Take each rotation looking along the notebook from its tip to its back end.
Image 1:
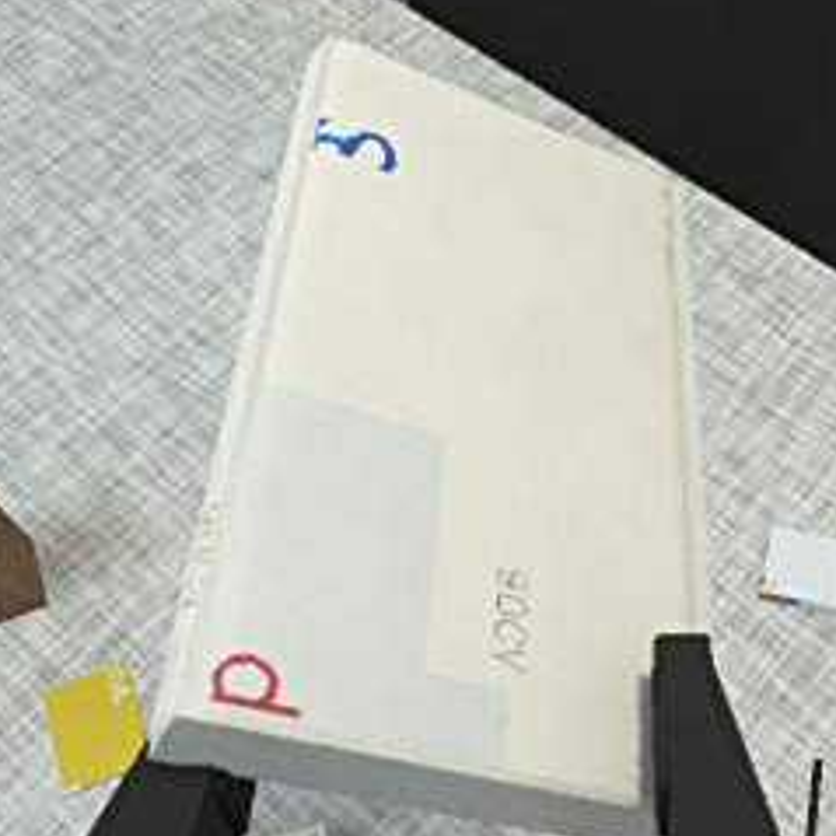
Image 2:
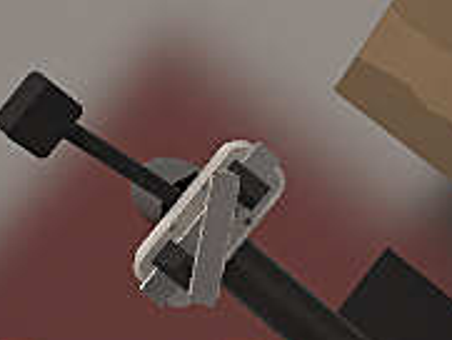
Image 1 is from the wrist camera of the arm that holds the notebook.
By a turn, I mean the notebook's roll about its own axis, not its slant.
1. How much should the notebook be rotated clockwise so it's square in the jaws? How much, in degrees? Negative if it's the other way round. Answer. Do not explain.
28
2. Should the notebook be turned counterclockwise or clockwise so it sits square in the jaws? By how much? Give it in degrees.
28° clockwise
